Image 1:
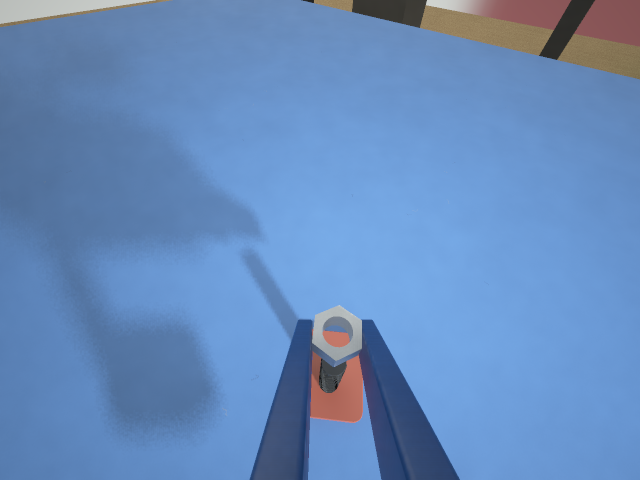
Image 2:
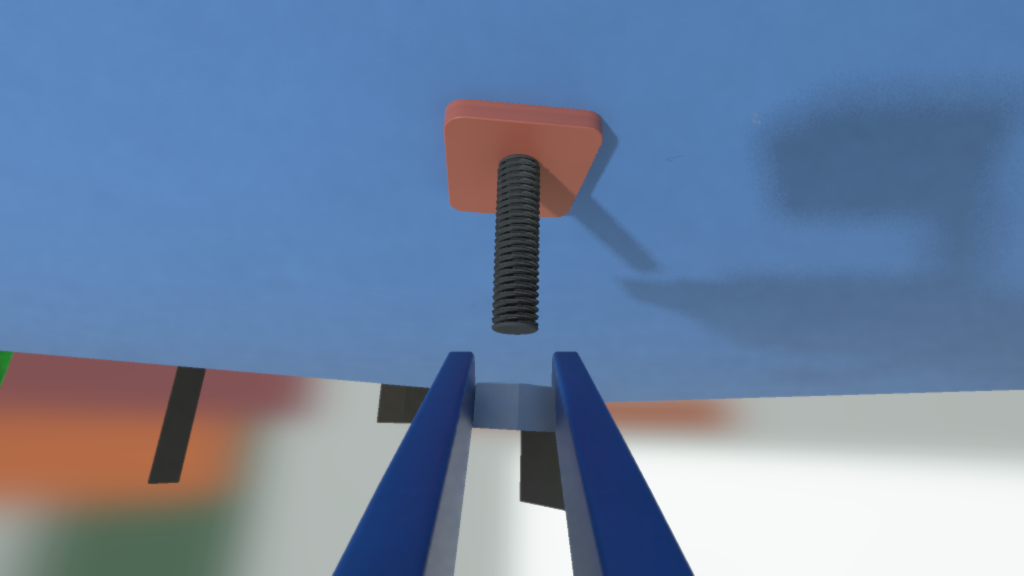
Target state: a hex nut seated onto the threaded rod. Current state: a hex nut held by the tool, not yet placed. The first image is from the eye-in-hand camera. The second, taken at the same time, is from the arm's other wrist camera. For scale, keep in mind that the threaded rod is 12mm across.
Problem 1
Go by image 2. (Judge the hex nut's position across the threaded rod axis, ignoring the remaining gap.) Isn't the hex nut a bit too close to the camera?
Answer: No
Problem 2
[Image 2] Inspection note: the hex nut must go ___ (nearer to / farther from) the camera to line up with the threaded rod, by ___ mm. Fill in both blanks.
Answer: Nearer to, 6.0 mm
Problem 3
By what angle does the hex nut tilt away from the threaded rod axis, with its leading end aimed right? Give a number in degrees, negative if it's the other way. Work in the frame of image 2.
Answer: 1
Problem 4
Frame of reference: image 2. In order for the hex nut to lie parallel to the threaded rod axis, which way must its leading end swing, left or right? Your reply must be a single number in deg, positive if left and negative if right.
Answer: 1
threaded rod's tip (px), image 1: (333, 362)
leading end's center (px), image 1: (335, 339)
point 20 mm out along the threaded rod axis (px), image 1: (337, 349)
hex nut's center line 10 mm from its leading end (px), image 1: (337, 331)
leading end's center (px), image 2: (514, 386)
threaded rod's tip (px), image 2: (514, 330)
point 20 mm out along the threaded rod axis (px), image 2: (512, 415)
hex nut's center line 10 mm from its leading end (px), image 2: (512, 428)
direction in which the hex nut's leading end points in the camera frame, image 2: [0.05, -0.95, 0.31]
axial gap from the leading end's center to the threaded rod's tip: 0.0130 m
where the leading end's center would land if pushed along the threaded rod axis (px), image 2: (515, 335)
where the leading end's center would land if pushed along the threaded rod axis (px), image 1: (333, 348)
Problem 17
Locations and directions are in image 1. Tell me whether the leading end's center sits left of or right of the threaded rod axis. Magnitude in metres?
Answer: 0.0018 m left
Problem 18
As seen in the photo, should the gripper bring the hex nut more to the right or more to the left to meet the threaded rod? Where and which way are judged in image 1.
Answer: It should bring it more to the right.
